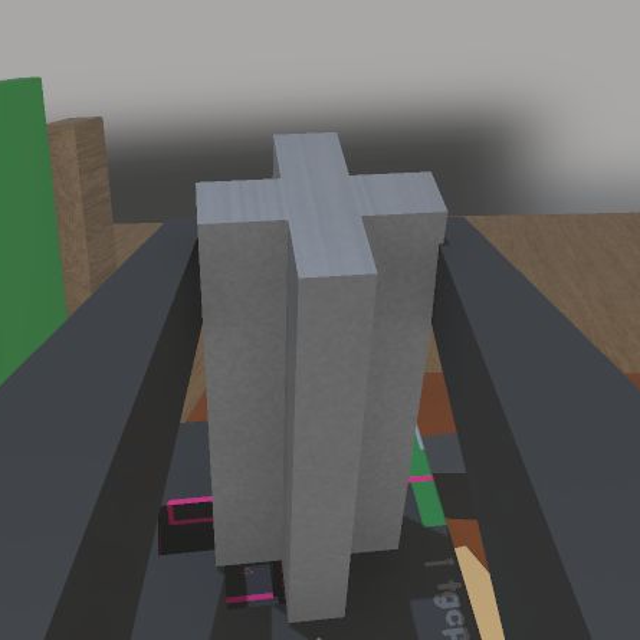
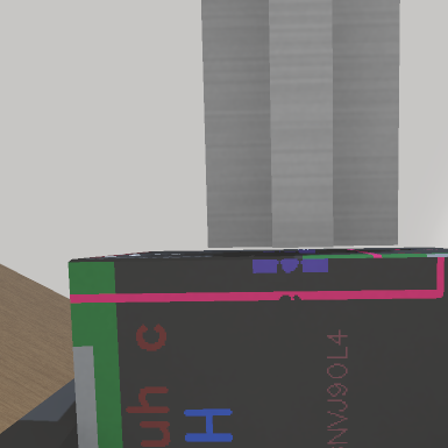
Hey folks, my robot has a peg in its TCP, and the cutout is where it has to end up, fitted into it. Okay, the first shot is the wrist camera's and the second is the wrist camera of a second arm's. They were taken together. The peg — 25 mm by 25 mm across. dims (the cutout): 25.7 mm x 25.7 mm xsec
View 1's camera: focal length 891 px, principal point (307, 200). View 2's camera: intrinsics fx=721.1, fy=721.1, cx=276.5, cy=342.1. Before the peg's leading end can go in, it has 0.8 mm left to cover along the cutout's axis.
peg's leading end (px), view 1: (304, 534)
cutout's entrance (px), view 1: (249, 521)
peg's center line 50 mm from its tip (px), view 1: (317, 254)
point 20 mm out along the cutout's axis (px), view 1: (247, 427)
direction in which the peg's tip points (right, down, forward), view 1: [-0.03, 0.81, 0.58]
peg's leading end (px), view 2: (302, 246)
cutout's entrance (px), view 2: (325, 250)
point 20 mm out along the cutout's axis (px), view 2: (324, 110)
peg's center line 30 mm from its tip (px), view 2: (300, 15)
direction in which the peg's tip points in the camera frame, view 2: [0.01, 0.99, 0.14]
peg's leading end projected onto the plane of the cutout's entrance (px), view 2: (302, 252)
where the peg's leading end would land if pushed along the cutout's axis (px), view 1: (304, 537)

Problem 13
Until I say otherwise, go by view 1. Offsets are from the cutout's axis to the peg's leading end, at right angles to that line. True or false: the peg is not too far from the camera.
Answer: True

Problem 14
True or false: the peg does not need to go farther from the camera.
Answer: False

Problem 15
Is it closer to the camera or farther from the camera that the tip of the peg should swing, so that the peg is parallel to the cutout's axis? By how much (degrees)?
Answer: 0 degrees

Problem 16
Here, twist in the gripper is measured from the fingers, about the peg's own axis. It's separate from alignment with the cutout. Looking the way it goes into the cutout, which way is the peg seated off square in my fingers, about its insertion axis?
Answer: Counterclockwise

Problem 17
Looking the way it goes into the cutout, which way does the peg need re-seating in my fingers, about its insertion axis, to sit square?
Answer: Clockwise

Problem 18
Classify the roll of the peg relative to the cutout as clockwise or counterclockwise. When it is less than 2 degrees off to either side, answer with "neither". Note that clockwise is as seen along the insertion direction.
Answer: neither

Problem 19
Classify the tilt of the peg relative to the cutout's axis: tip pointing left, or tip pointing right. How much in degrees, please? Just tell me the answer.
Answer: 0 degrees
